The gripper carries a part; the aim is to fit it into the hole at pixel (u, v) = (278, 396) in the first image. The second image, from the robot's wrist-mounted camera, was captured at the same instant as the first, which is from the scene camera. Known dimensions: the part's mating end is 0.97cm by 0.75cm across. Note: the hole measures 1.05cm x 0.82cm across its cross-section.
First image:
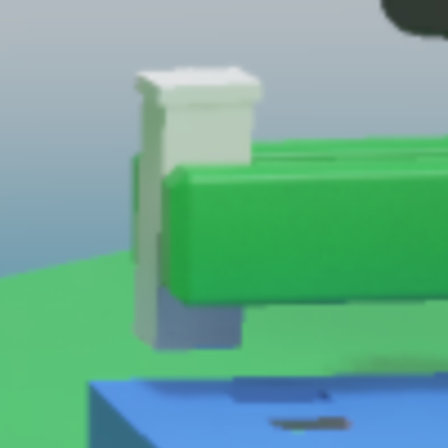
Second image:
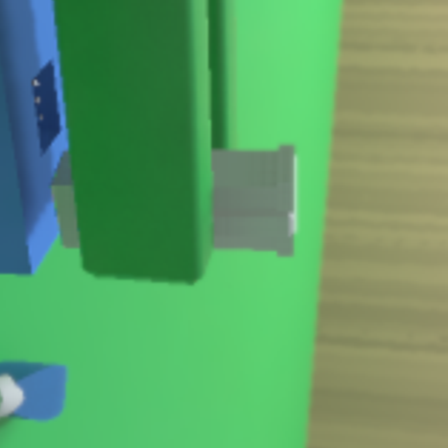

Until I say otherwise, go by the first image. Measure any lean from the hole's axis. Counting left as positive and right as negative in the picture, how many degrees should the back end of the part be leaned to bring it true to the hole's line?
2°
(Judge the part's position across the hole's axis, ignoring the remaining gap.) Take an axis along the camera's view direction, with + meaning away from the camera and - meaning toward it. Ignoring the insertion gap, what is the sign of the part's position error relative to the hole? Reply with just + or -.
+
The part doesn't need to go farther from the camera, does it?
No, it doesn't.
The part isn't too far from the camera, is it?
Yes, it is.
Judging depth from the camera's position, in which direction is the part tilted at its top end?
Toward the camera's position
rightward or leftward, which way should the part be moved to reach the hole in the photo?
rightward
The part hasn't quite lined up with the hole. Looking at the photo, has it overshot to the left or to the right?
It has overshot to the left.
